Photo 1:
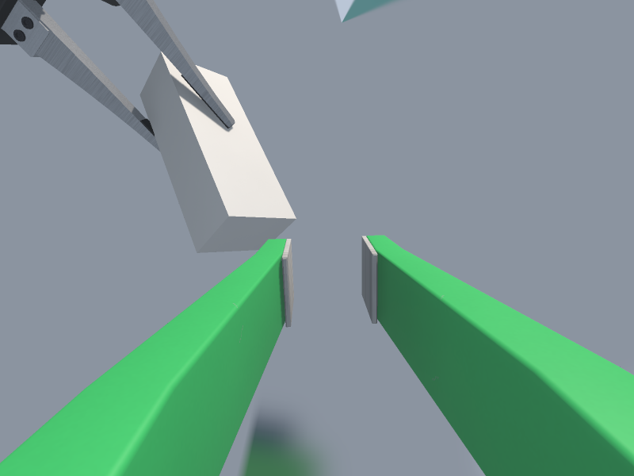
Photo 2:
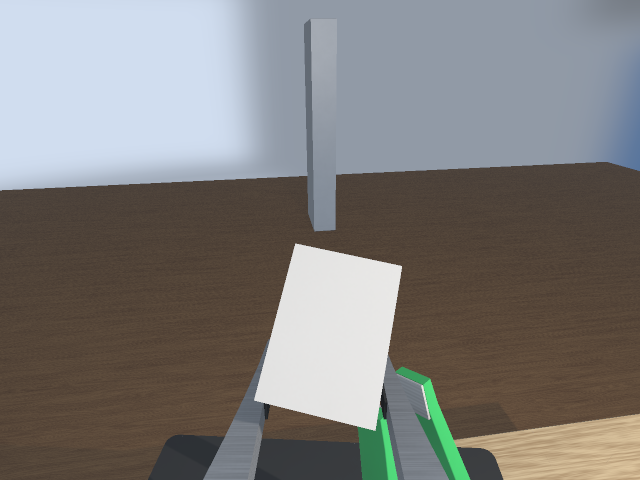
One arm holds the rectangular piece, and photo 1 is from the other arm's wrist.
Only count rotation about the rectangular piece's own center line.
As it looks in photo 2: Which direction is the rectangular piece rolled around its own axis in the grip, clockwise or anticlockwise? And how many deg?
13 degrees clockwise
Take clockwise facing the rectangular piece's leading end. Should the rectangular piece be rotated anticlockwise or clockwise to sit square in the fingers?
clockwise
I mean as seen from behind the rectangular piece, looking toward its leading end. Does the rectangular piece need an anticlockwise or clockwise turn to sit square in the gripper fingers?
anticlockwise
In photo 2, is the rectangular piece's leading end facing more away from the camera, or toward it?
away
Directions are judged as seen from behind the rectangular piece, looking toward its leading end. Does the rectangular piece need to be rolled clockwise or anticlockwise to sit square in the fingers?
anticlockwise
